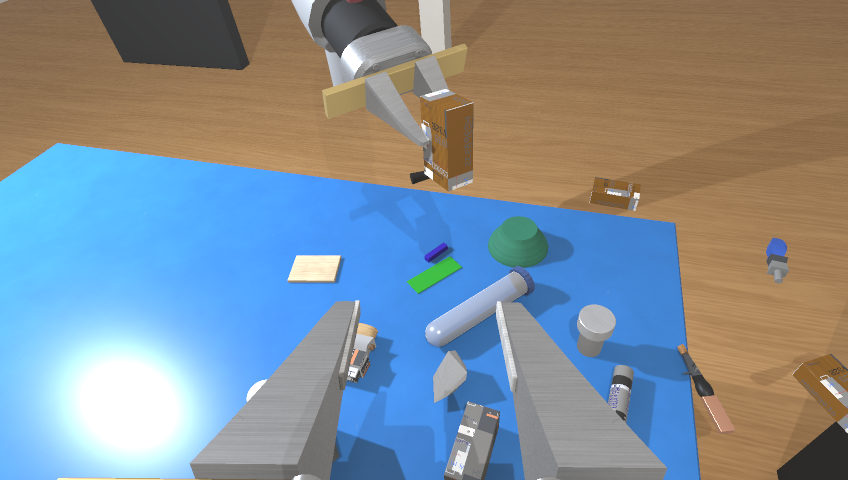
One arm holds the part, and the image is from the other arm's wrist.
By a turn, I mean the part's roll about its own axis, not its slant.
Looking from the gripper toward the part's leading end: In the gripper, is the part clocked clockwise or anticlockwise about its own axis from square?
anticlockwise
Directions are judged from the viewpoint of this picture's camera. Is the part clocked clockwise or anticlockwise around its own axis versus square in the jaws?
clockwise
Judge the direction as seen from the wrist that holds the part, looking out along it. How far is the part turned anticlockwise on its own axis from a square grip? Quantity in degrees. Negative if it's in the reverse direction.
5
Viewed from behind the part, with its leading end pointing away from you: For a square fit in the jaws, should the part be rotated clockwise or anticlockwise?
clockwise
